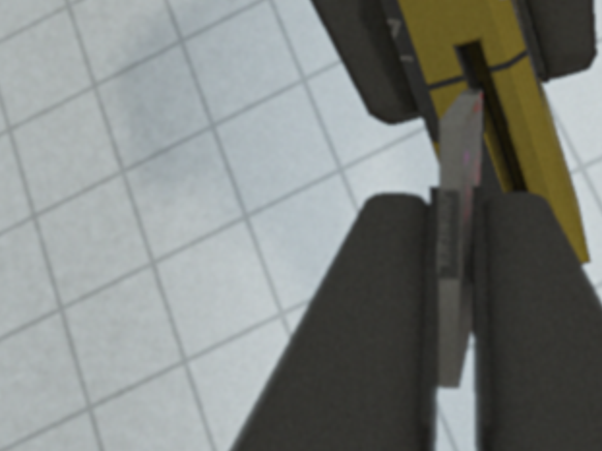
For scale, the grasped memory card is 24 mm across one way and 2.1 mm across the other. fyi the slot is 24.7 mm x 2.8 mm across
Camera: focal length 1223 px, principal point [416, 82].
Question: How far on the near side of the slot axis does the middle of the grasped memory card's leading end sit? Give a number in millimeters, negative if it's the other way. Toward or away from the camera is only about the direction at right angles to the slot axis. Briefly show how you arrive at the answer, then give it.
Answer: Leading end at [471, 194], slot at [499, 138]
Gap along the axis ≈ 5.4 mm
Pushed straight in, it lands at [471, 173]
Its miss has a component of 33.8 px to the far side
Scale that way ≈ 7.73 px/mm
Offset = 33.8 / 7.73 = 4.4 mm
Final answer: -4.4
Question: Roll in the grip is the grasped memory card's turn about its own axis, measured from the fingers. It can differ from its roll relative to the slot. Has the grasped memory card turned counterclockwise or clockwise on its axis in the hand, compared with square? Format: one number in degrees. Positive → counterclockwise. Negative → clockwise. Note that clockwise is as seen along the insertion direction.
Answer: -1
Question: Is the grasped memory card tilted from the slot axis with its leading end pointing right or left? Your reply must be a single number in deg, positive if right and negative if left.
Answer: +3
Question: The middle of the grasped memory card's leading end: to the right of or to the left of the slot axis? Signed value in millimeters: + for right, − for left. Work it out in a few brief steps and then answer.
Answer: Leading end at [471, 194], slot at [499, 138]
Gap along the axis ≈ 5.4 mm
Pushed straight in, it lands at [471, 173]
Its miss has a component of 30.0 px left
Scale that way ≈ 8.5 px/mm
Offset = 30.0 / 8.5 = 3.5 mm
Final answer: -3.5
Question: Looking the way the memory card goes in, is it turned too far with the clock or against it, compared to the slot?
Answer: With it
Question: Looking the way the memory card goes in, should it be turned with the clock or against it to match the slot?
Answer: Against it
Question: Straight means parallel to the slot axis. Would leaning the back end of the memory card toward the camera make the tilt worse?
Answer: Yes
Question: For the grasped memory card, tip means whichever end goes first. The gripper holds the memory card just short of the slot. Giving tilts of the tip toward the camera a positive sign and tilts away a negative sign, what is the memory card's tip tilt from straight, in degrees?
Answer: -17°
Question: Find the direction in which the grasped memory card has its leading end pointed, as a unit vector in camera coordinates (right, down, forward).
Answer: [0.11, -0.08, 0.99]
